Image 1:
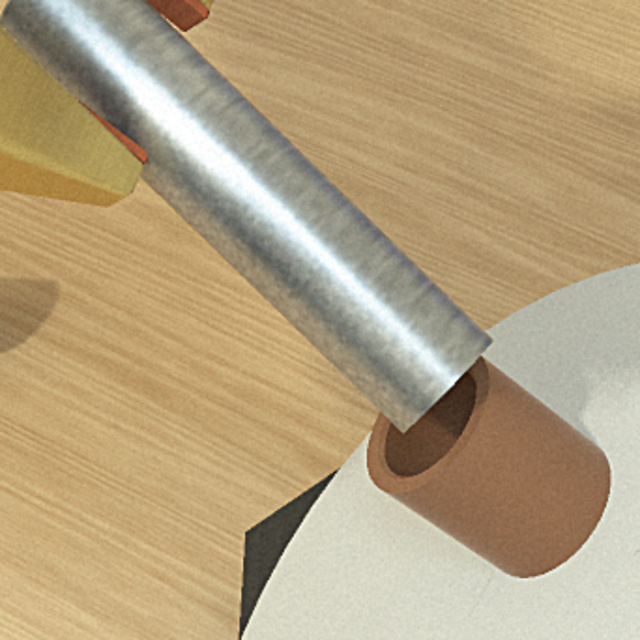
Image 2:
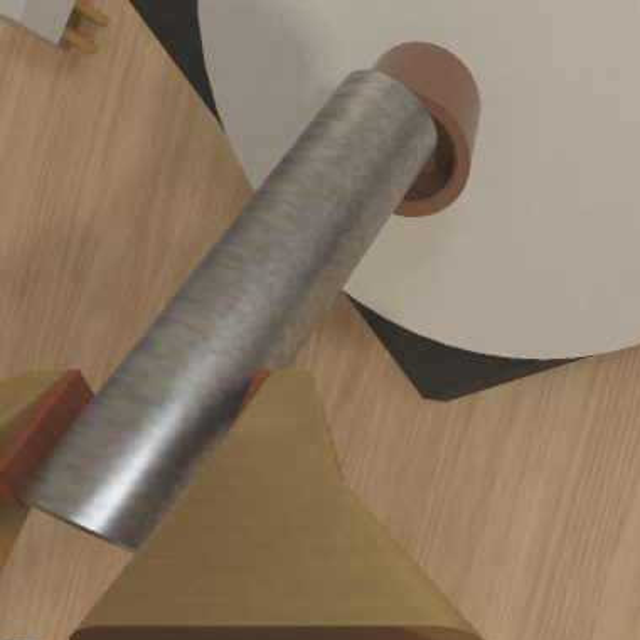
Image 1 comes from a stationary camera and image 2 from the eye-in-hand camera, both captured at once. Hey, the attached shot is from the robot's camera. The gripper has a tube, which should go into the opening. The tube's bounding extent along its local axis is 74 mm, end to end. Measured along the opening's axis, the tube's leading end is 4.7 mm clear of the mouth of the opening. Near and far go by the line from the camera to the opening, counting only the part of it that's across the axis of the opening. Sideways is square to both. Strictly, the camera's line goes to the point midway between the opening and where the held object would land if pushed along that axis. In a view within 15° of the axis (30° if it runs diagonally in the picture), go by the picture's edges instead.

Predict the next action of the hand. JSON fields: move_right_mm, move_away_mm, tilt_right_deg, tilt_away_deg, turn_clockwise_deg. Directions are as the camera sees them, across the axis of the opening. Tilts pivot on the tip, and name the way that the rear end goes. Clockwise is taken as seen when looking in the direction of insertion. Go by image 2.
{"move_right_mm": 4.6, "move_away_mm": 7.4, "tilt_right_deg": 11, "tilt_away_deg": -30, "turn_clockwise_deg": 0}
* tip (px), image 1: [448, 386]
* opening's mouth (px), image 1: [426, 419]
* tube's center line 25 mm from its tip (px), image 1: [312, 254]
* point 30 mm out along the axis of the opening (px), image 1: [265, 303]
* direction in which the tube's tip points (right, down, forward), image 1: [0.72, 0.70, 0.03]
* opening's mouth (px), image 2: [404, 157]
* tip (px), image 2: [389, 117]
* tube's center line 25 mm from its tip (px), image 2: [307, 230]
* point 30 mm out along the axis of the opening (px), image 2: [373, 245]
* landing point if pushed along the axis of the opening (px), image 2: [394, 106]
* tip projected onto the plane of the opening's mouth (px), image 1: [471, 404]
